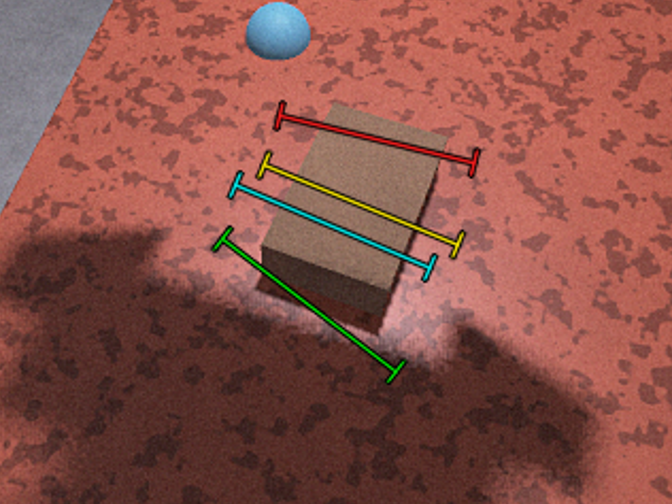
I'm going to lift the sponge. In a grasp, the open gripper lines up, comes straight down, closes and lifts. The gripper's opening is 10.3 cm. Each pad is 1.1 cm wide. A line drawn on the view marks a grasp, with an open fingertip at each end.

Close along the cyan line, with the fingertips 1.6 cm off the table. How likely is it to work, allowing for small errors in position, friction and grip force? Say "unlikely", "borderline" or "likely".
likely
